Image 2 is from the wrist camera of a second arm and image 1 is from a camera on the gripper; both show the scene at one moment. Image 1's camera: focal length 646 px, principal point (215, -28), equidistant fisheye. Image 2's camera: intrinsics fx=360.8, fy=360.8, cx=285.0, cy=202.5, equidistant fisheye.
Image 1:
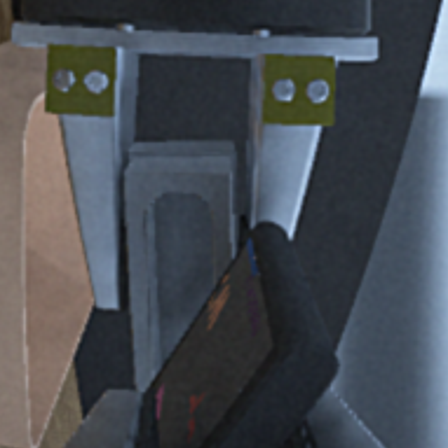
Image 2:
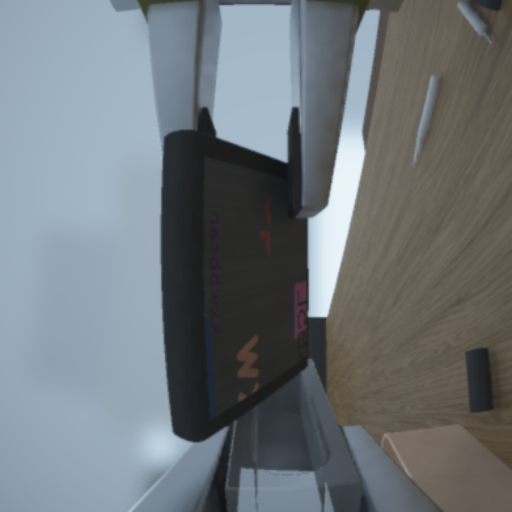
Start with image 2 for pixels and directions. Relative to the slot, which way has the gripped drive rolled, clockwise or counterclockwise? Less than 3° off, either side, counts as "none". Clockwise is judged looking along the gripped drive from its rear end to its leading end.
Clockwise
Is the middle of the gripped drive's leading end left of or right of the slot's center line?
Left
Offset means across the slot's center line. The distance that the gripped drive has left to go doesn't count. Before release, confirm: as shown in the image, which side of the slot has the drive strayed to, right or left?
Left
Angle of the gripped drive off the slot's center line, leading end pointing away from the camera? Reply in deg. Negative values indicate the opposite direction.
0
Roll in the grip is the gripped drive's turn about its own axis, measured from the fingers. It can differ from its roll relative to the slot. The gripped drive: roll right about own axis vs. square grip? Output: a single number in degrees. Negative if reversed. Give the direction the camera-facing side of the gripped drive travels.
-31
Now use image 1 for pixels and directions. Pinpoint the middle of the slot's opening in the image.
(182, 314)
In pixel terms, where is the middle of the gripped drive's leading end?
(215, 318)
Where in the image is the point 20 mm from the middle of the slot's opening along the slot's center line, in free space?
(178, 352)
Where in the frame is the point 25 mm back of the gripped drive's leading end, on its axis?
(216, 369)
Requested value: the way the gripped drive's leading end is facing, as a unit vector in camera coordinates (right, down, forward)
[-0.01, 0.10, 1.00]
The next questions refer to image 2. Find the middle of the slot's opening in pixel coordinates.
(283, 403)
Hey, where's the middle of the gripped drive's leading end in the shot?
(253, 395)
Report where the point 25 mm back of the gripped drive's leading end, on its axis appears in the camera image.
(251, 306)
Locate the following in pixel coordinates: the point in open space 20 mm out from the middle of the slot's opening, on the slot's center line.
(283, 334)
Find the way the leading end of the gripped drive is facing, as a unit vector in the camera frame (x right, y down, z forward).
[0.00, 1.00, -0.08]
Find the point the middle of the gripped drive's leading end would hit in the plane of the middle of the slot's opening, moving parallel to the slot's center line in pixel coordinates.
(253, 404)
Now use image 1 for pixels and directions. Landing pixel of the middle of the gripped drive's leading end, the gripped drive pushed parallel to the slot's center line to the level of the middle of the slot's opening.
(215, 314)
